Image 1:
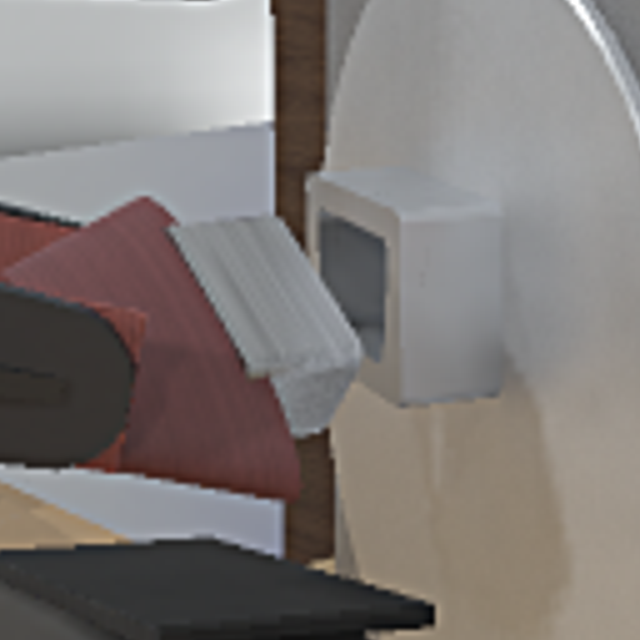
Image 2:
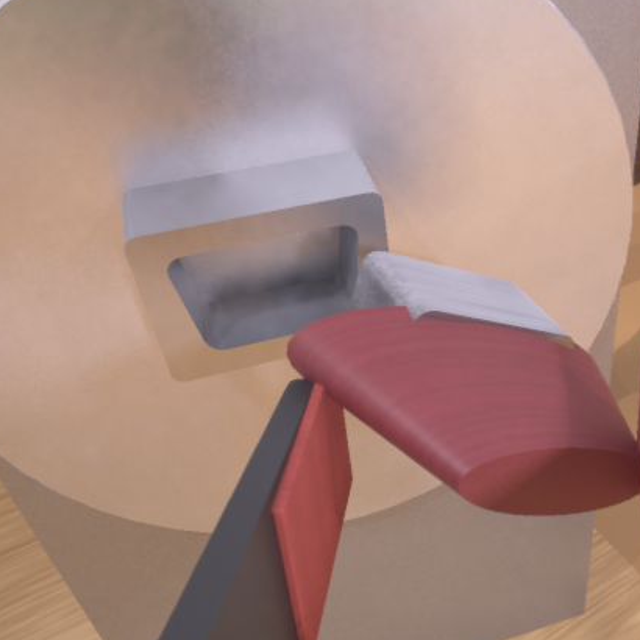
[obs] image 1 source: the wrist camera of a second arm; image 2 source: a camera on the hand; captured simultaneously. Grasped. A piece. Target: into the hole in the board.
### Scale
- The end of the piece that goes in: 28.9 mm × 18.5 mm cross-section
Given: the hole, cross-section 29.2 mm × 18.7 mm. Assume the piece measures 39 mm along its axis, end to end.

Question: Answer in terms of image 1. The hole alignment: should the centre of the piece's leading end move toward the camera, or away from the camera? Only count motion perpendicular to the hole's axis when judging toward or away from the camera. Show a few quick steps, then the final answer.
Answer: Image 1: leading end at (304, 327), hole at (351, 285)
Image 2: leading end at (422, 316), hole at (274, 290)
Let g be the gap along the axis, d the offset away from image 1's camera, and s the offset downward in image 1
s ≈ 5.2 mm
In image 1 it looks 6.9 mm out along the axis: 0.94 g + 0.34 d = 6.9
In image 2 it looks 20.3 mm across the axis (right is positive): -0.98 d + 0.21 s = 20.3
Solving: g = 14.4 mm, d = -19.6 mm
Answer: Away

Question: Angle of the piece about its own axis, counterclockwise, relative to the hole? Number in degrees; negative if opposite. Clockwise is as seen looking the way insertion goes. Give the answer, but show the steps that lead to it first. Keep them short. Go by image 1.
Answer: Across its leading end, its midline runs from (263, 261) to (347, 398)
Matched to the hole, that would run from (257, 308) to (355, 348)
So it's rolled about 32° clockwise
Answer: -32

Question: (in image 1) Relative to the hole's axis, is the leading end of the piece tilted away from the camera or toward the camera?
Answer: Away

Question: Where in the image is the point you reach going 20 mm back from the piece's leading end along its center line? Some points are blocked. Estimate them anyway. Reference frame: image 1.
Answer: (171, 346)

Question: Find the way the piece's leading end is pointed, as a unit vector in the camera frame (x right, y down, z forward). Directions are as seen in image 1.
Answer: [0.90, -0.11, 0.42]

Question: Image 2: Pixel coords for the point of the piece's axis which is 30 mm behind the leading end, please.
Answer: (526, 437)

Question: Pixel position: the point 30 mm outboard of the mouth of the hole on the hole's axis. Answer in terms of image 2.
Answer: (308, 414)

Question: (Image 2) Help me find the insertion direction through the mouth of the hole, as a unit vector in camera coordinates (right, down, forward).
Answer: [-0.33, -0.62, 0.71]

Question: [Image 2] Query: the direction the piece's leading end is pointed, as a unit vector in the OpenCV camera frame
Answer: [-0.49, -0.56, 0.66]

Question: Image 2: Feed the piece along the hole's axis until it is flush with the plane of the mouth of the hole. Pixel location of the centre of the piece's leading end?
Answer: (397, 266)

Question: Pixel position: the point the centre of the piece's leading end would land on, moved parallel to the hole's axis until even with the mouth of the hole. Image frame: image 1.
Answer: (404, 317)

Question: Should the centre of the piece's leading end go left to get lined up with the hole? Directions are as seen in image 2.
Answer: Yes

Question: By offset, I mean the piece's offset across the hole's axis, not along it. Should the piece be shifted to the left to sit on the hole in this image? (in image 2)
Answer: Yes
